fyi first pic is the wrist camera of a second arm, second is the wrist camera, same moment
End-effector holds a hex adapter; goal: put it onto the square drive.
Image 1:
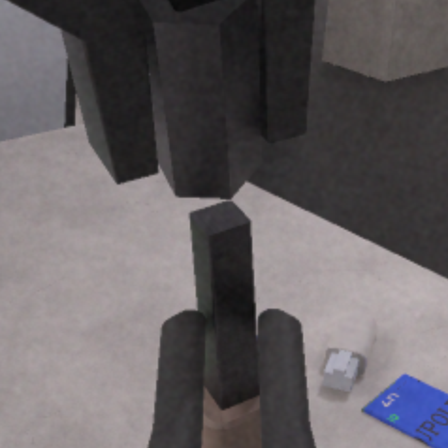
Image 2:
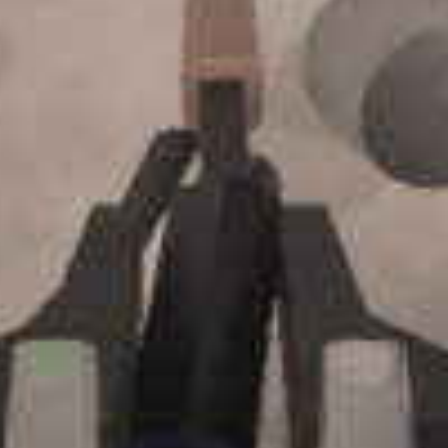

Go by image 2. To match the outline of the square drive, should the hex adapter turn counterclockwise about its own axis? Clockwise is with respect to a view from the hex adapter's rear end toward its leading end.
yes
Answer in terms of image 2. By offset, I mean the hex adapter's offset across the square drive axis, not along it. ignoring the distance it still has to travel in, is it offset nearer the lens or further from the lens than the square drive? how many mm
nearer the lens, 3.0 mm
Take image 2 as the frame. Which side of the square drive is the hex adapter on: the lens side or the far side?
the lens side
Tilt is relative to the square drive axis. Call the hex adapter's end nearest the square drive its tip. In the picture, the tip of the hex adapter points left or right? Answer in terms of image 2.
right
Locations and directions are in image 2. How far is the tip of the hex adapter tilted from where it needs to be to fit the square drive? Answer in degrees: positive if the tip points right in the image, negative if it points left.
+8.2°
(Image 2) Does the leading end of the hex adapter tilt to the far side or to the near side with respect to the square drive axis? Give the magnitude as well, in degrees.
near side, 19.3 deg
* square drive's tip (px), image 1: (219, 217)
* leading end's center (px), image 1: (208, 162)
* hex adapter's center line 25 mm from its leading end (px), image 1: (196, 22)
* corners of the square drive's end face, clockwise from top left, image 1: (188, 212), (230, 199), (252, 221), (208, 235)
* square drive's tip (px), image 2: (225, 202)
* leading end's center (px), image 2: (227, 210)
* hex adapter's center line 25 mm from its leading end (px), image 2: (196, 412)
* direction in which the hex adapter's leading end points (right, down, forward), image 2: [0.13, -0.71, 0.69]
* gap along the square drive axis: 6.7 mm
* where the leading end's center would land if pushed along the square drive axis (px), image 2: (227, 180)
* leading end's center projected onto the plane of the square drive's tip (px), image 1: (212, 206)
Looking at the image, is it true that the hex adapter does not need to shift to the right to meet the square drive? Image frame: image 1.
No
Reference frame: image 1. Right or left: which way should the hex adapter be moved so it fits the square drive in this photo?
right
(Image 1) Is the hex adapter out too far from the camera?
Yes
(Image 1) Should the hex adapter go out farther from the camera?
No
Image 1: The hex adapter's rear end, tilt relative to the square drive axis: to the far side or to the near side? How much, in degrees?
near side, 20.9 deg
